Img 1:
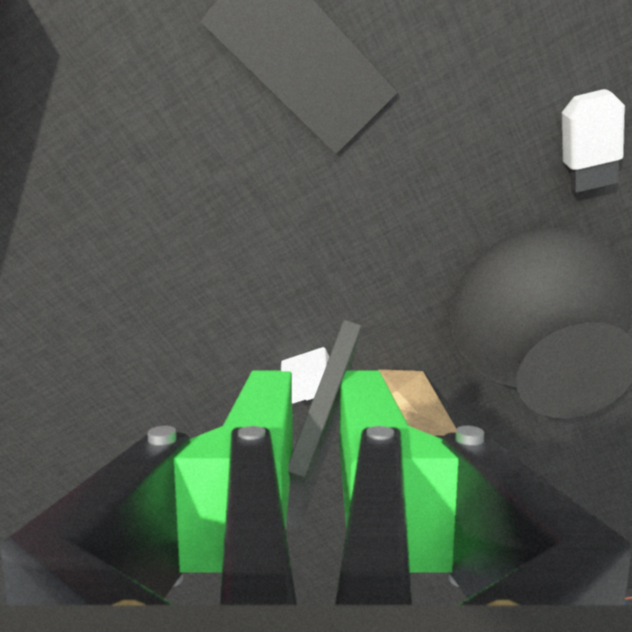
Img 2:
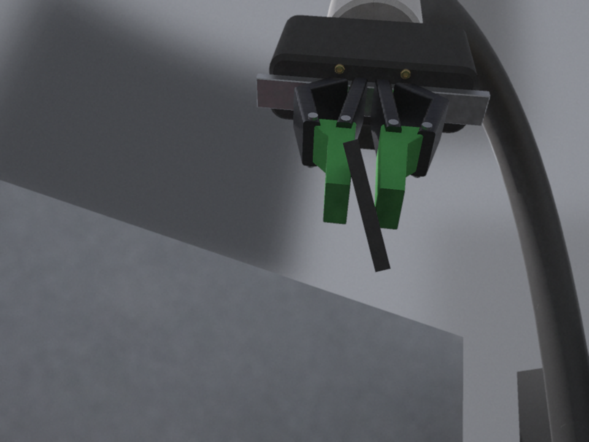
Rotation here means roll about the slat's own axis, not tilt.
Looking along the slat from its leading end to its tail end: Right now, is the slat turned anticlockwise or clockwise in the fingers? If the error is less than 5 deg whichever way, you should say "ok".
Anticlockwise
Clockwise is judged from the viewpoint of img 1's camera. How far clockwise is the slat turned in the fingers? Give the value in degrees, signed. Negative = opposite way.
20
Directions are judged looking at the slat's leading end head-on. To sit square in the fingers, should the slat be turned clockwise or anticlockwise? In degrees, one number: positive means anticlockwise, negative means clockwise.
-20
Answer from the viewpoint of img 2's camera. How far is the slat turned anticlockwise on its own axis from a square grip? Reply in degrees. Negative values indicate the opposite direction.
20
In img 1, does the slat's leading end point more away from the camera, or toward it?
Away
